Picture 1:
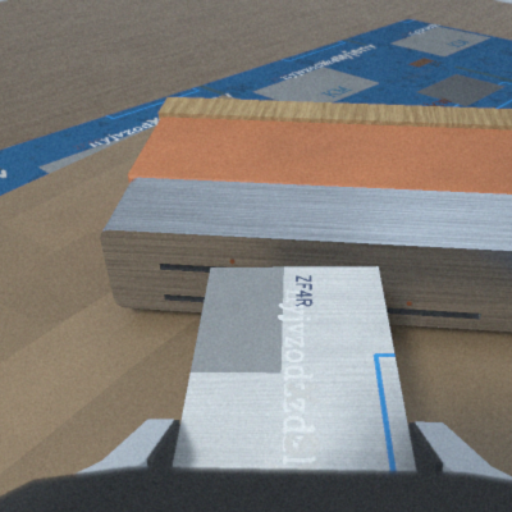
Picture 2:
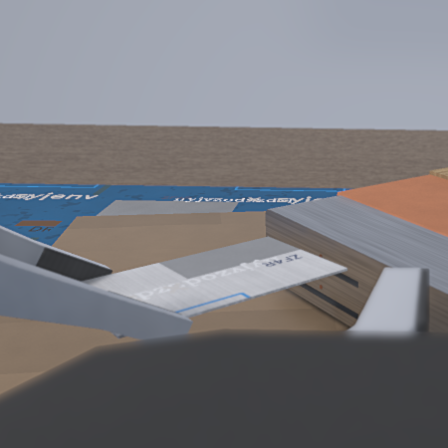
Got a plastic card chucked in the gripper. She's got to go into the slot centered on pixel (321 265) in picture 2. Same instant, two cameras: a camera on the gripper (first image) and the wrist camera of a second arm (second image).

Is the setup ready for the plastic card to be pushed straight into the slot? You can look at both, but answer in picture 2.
Not yet. Tilt the plastic card's tail end 3 deg to the far side, pivoting on its tip. Twist it 2 deg clockwise, as seen from its tail end. Move the plastic card 6.9 mm toward the bottom of the picture and 28.8 mm to the far side. Then guide it straight in.

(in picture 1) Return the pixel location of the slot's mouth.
(232, 270)

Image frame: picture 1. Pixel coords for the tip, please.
(293, 267)

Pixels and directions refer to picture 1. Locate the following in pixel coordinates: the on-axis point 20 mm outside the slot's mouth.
(225, 303)

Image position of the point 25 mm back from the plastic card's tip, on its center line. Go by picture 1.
(293, 316)

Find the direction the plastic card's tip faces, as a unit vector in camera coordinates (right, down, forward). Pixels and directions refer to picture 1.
[0.05, -0.70, 0.71]

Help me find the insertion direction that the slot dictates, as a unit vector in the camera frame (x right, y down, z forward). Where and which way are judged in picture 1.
[0.10, -0.70, 0.71]

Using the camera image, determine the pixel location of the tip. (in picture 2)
(305, 252)

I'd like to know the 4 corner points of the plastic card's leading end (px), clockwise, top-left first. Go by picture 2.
(270, 237), (345, 267), (345, 269), (270, 239)

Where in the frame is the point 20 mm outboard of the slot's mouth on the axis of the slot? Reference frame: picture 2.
(281, 275)

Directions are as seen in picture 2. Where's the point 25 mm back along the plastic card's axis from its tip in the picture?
(250, 266)

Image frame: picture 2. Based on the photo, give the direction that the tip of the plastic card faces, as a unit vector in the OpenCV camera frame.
[0.74, -0.17, 0.65]

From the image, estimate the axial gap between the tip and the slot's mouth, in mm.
22.5 mm

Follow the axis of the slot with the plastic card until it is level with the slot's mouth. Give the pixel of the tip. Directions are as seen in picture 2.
(351, 241)

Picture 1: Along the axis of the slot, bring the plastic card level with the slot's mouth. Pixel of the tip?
(297, 231)
